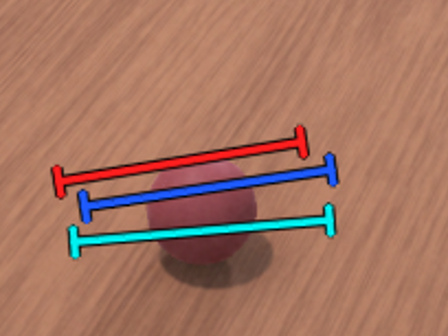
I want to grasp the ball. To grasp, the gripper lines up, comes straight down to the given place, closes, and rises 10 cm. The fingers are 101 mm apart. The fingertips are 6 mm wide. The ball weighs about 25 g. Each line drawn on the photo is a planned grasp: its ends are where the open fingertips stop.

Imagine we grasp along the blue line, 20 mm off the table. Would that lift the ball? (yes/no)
no
